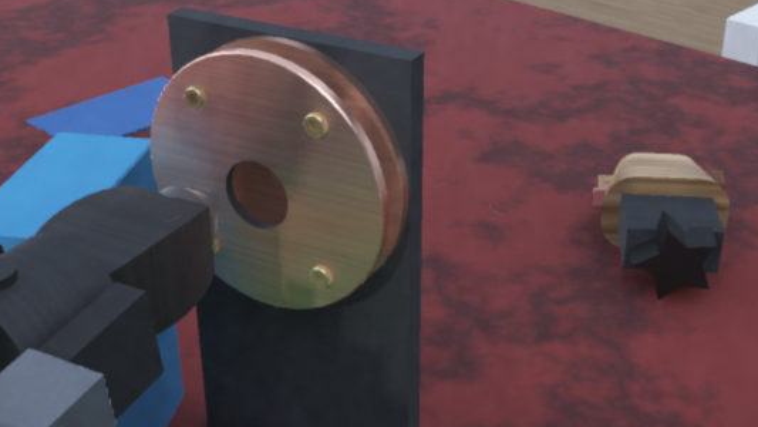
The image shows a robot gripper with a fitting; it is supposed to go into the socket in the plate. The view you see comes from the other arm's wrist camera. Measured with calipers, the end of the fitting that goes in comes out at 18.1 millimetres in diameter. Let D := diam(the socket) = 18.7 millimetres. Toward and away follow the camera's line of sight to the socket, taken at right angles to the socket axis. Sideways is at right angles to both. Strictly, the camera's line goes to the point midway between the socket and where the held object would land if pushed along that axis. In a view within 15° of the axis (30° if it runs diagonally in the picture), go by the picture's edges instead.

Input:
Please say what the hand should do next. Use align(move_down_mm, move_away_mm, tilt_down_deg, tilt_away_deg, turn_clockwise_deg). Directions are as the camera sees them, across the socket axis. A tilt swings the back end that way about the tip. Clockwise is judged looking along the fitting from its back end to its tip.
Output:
align(4.8, -5.8, 0, 0, 0)
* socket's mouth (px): (256, 195)
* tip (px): (200, 210)
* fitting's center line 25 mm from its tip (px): (133, 256)
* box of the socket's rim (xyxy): [225, 160, 287, 228]
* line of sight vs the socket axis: 44°
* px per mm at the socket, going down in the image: 4.0
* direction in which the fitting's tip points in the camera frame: [0.47, -0.42, 0.77]
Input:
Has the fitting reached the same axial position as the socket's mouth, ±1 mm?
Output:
no
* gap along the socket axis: 0.0131 m
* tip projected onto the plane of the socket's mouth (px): (231, 189)
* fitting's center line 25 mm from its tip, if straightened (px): (133, 256)
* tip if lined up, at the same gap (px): (225, 217)
